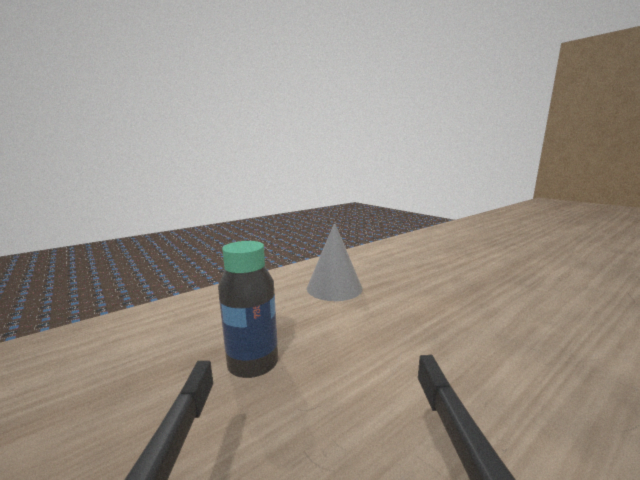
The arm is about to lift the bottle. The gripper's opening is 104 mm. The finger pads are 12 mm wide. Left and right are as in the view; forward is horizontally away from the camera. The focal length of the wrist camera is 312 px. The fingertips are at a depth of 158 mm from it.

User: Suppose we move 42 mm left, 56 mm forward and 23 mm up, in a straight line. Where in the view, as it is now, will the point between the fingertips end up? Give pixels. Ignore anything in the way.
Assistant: (252, 283)

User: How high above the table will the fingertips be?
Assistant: 74 mm

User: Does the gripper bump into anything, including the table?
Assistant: No.

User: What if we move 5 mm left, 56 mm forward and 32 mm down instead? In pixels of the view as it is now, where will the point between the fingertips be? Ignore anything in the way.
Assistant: (310, 353)

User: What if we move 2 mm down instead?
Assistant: (316, 372)

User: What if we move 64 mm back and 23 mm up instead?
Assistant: (312, 452)

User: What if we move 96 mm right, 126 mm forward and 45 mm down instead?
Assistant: (421, 316)
